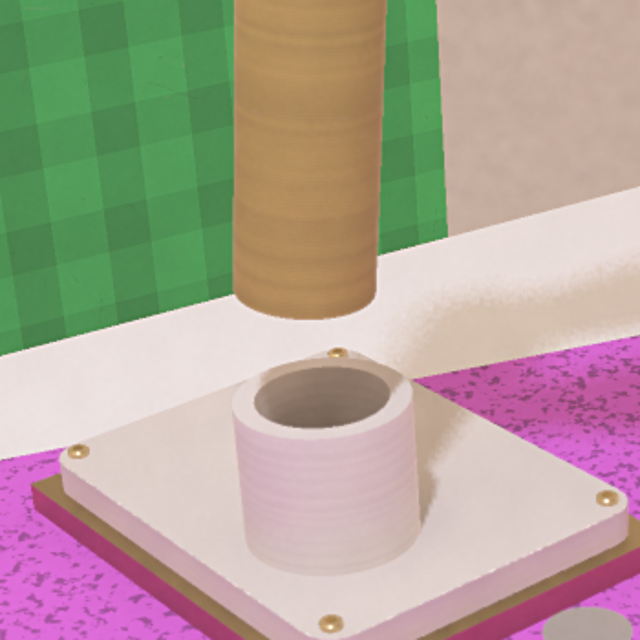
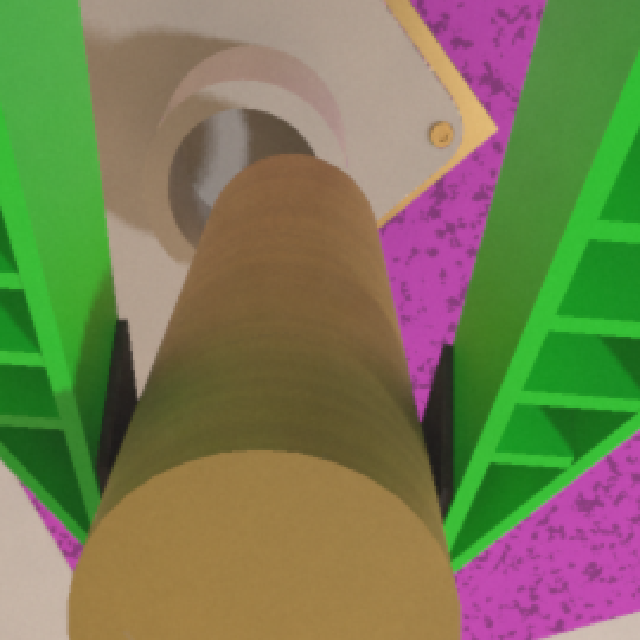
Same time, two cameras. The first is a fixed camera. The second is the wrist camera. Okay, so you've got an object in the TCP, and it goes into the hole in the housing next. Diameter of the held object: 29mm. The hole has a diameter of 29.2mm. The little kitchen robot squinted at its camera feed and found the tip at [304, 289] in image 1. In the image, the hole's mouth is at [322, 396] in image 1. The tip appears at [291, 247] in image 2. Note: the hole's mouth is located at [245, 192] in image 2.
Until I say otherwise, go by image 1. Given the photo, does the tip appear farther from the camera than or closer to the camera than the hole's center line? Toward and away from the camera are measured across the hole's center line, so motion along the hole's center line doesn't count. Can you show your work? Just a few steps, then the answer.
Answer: Image 1: tip at [304, 289], hole at [322, 396]
Image 2: tip at [291, 247], hole at [245, 192]
Let g be the gap along the axis, d the offset away from image 1's camera, and s the offset to the right in image 1
s ≈ -1.7 mm
In image 1 it looks 22.0 mm out along the axis: 0.89 g + 0.45 d = 22.0
In image 2 it looks 9.1 mm across the axis (right is positive): -0.95 d - 0.32 s = 9.1
Solving: g = 29.3 mm, d = -9.0 mm
Answer: closer
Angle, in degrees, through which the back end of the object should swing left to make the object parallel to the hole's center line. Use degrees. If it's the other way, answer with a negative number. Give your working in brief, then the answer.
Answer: Tip at [304, 289]
50 mm back along its center line: [309, 52]
If it were straight, that would be at [285, 52]
The difference has a component of 24.3 px right
At about 5.2 px/mm, that's 24.3 / 5.2 = 4.7 mm
Its back end leans asin(4.7 / 50) = 5° that way, so its tip points left
Answer: 5
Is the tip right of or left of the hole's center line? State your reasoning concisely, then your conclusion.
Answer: Tip at [304, 289], hole at [322, 396]
Gap along the axis ≈ 29.1 mm
Pushed straight in, it lands at [315, 416]
Its miss has a component of 8.3 px left
Scale that way ≈ 4.75 px/mm
Offset = 8.3 / 4.75 = 1.7 mm
Answer: left
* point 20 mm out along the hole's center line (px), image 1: [315, 311]
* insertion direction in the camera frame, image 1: [0.05, 0.88, 0.47]
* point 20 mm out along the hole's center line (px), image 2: [239, 226]
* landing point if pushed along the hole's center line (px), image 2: [294, 196]
